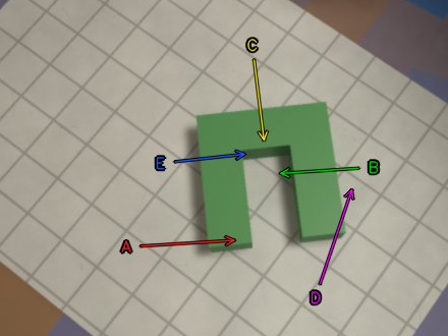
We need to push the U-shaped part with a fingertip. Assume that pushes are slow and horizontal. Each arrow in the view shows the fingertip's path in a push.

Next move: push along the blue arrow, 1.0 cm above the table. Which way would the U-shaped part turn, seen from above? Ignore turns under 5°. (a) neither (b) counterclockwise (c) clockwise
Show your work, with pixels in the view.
The push goes from (174, 161) to (244, 154).
In the view, it goes mostly right.
The center of mass is at (268, 170).
The push's line passes above the center of mass.
Pushing right, above the center of mass, turns it clockwise.
Answer: c
